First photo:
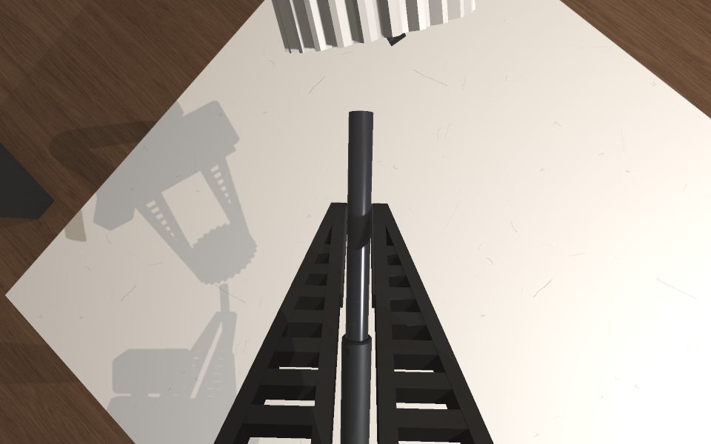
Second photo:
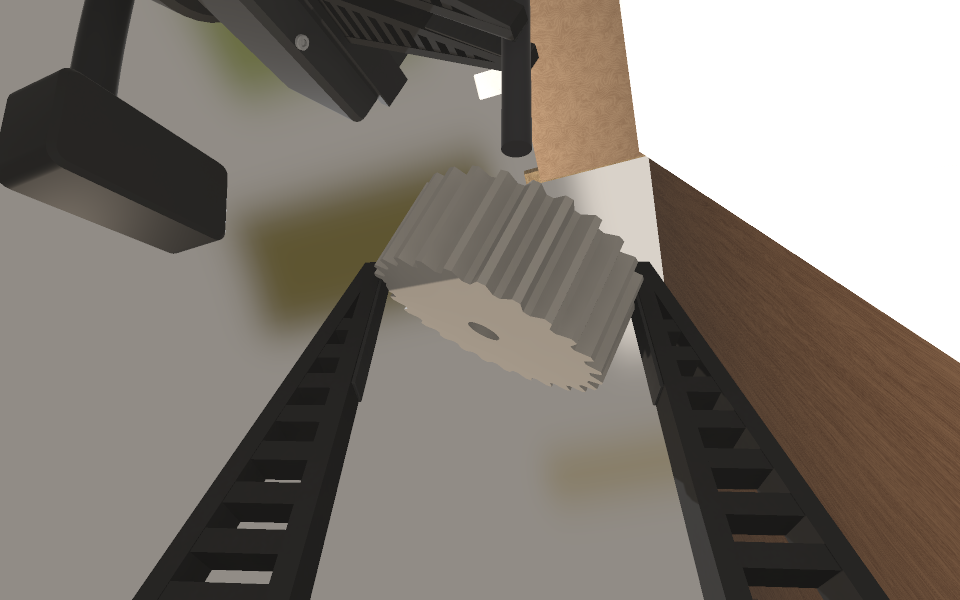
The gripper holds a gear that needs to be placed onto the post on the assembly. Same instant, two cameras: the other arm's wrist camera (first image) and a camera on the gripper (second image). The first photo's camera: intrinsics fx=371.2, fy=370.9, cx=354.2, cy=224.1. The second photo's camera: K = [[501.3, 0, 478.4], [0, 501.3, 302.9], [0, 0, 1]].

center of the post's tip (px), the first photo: [361, 112]
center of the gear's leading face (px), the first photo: [376, 29]
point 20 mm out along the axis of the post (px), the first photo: [362, 39]
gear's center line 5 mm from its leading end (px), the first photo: [373, 9]
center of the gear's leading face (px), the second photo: [527, 248]
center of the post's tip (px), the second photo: [516, 149]
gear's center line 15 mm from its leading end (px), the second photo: [497, 304]
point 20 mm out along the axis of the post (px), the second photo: [516, 229]
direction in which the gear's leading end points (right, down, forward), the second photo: [0.46, -0.84, 0.30]
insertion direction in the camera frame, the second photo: [0.02, -0.97, 0.25]
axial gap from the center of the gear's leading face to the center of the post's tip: 23.3 mm
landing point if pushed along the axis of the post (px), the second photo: [526, 157]
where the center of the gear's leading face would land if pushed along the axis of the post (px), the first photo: [374, 113]

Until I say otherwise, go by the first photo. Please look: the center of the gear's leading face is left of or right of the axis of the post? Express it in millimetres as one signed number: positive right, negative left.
+4.0

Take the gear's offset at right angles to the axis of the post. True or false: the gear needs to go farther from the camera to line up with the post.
False

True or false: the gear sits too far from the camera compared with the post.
True

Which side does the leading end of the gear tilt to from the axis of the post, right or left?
right

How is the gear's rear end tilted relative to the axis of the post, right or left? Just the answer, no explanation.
left

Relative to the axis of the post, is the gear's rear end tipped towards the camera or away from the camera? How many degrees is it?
24 deg towards

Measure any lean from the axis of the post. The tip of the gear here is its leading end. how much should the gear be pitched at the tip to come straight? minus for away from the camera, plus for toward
+24°
